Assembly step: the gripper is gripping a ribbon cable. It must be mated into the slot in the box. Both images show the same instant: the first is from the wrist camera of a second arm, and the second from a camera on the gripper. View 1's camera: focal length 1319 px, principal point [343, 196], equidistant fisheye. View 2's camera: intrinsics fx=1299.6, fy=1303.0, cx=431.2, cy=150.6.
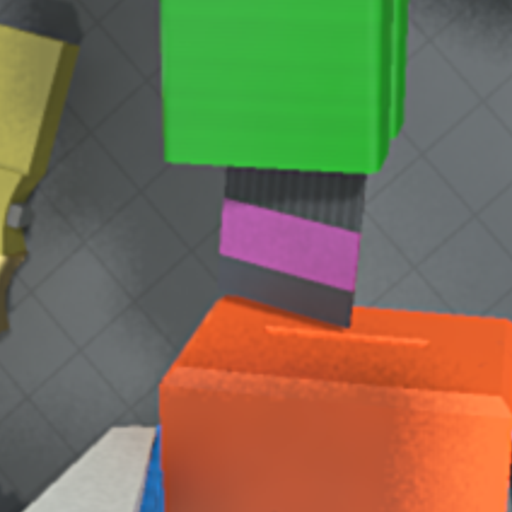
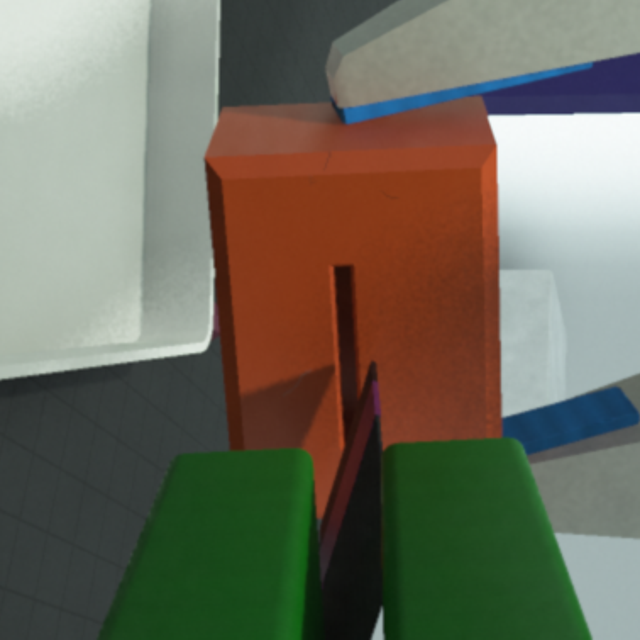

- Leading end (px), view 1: [282, 308]
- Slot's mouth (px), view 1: [345, 336]
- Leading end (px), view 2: [347, 445]
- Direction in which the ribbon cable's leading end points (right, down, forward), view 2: [-0.08, -0.24, 0.97]
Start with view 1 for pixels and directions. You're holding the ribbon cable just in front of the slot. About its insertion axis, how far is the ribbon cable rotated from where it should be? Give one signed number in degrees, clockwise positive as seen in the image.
+18.8°
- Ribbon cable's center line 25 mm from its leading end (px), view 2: [353, 626]
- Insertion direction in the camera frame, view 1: [-0.04, 0.96, 0.27]
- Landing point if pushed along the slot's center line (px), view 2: [347, 430]
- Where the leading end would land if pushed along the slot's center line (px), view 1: [281, 330]
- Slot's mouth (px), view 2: [346, 359]
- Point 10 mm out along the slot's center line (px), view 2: [345, 420]
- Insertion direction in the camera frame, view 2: [-0.05, -0.30, 0.95]
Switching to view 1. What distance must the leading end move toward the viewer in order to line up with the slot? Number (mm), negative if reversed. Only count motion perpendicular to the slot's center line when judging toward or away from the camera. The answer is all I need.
1.3
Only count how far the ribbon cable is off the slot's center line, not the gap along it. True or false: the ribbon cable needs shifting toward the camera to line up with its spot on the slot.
True
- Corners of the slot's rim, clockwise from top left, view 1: [267, 327], [426, 341], [425, 346], [264, 332]
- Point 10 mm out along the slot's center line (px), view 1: [349, 242]
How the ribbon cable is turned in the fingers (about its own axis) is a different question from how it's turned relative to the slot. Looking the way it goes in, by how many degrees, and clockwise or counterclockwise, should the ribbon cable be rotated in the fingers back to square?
It should be rotated 18.7° counterclockwise back to square.
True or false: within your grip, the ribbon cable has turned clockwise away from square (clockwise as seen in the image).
True
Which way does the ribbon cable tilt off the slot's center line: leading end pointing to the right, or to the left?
Left
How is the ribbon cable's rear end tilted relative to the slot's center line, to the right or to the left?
Right
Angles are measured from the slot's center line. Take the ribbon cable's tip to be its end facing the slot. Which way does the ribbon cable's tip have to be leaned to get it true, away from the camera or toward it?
Toward
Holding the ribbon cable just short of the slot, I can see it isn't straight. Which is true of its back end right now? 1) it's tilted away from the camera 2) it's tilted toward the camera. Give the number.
2
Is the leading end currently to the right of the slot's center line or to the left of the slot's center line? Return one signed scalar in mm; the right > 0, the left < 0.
-6.5
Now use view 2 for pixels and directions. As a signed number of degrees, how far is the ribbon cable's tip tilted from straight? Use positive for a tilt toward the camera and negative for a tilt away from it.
-3.8°
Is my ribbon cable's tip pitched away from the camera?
Yes.
